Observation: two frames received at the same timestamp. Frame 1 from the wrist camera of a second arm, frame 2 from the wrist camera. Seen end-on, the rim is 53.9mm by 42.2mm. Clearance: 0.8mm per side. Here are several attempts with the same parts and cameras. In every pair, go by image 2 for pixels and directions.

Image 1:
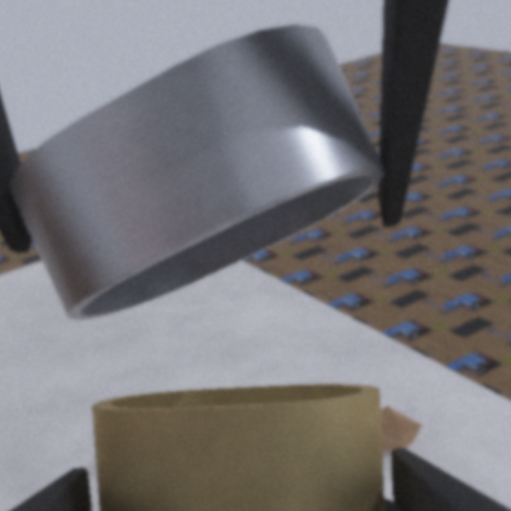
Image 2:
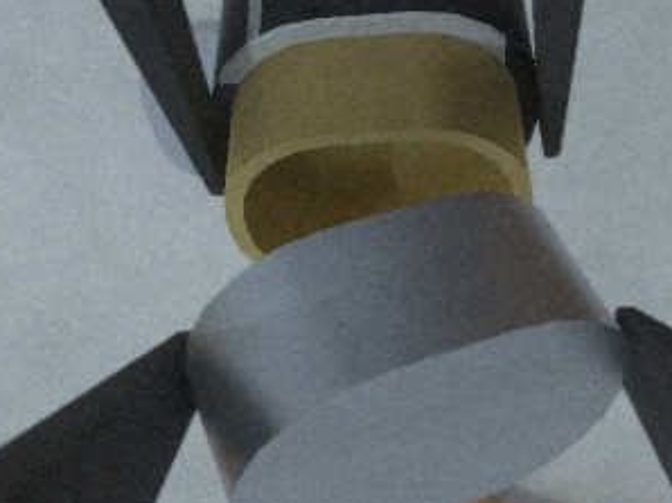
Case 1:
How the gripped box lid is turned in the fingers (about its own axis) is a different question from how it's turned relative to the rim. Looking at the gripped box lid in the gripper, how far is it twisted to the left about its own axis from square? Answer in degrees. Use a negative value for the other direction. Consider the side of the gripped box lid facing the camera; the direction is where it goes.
-6.7
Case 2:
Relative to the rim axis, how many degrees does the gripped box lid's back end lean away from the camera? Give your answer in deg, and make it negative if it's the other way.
-0.6
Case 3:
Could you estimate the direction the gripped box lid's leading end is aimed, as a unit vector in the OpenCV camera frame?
[-0.36, -0.72, 0.59]
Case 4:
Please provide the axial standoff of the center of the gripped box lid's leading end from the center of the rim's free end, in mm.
26

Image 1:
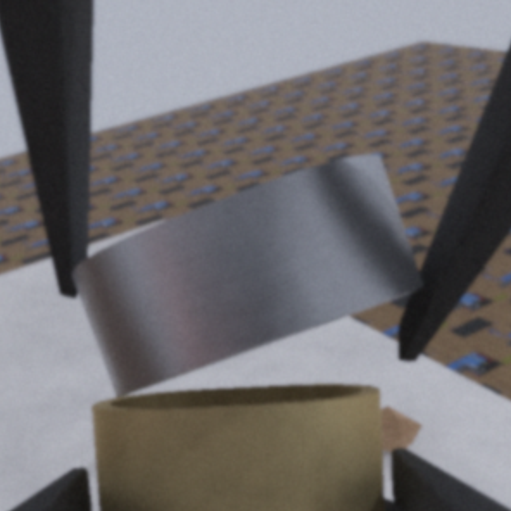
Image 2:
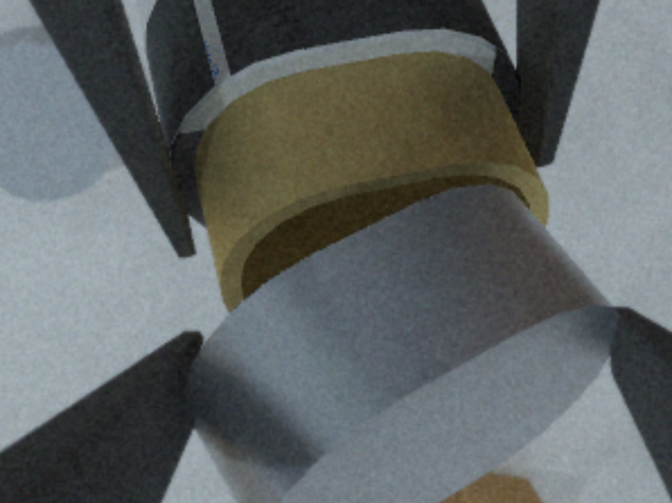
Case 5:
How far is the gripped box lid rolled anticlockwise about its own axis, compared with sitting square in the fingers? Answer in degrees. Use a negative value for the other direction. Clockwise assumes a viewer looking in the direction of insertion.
-6.2
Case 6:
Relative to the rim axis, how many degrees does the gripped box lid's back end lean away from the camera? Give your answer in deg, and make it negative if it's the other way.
+3.4
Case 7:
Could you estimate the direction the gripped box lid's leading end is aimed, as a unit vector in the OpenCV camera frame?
[-0.52, -0.70, 0.49]
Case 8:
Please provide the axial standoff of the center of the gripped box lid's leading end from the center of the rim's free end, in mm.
10
